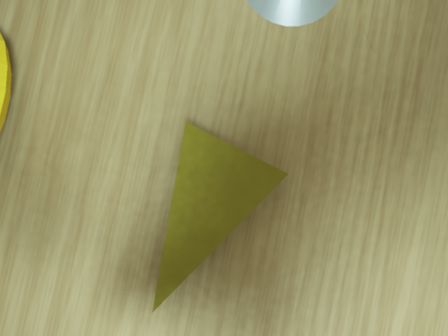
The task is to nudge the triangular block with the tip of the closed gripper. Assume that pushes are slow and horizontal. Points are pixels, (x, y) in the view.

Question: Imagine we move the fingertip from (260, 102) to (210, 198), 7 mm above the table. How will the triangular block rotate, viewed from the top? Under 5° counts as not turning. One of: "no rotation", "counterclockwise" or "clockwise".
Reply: no rotation
